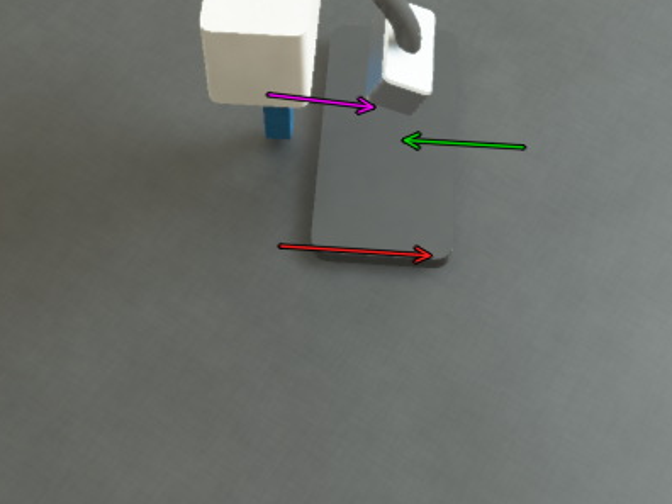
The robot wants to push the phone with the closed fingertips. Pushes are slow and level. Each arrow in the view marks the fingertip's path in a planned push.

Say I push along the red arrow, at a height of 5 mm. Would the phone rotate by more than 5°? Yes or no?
Yes
